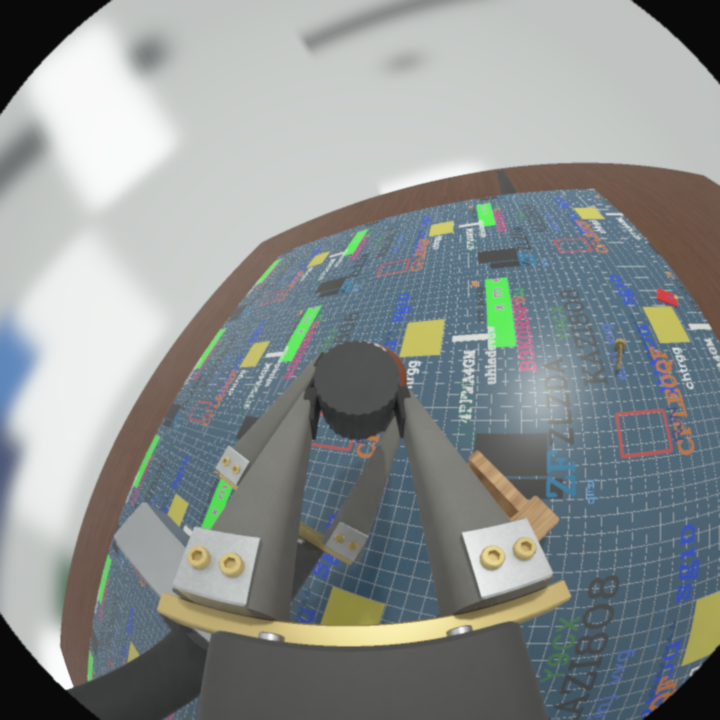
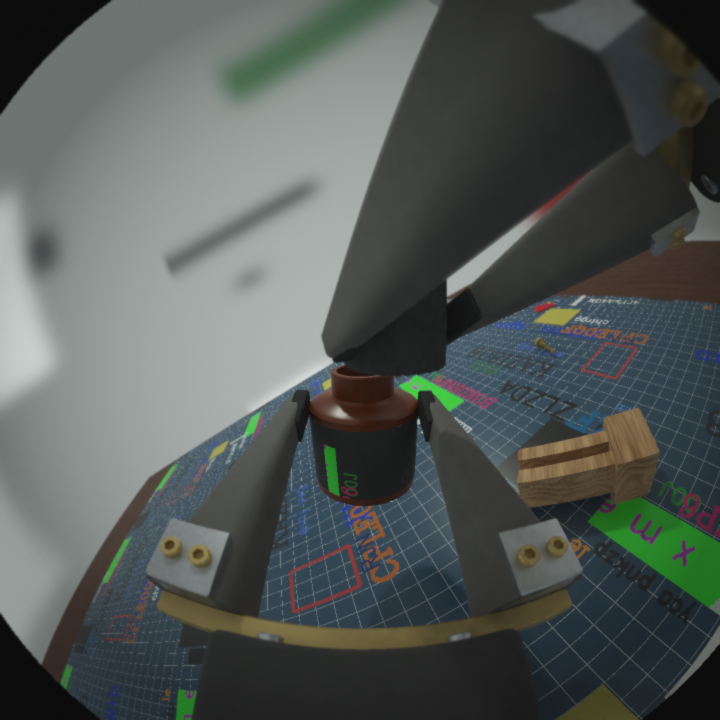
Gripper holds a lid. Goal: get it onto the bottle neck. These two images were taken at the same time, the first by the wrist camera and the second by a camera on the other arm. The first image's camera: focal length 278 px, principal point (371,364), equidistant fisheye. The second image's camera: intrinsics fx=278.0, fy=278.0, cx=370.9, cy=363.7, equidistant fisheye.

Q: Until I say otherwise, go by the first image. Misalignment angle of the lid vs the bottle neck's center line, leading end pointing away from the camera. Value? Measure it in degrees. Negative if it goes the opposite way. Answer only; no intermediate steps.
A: -0.4
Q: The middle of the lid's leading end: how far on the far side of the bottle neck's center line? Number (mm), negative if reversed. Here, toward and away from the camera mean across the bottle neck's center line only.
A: -33.3
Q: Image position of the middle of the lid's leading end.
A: (357,407)
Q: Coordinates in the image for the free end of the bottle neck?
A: (367,361)
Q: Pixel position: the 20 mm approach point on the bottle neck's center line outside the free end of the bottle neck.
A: (368,340)
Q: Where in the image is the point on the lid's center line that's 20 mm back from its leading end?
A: (357,387)
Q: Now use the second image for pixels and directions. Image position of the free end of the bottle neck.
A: (362,369)
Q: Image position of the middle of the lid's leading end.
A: (395,363)
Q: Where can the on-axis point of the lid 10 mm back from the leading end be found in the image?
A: (394,333)
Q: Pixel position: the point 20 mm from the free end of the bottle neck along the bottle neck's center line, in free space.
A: (361,325)
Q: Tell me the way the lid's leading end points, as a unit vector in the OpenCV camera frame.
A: [0.02, 0.98, 0.22]
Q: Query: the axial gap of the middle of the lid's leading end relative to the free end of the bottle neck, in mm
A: 10.0
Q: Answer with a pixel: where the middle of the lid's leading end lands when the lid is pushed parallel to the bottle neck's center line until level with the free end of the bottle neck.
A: (394,390)
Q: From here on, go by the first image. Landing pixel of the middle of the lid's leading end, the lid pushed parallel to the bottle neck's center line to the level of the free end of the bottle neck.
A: (357,414)
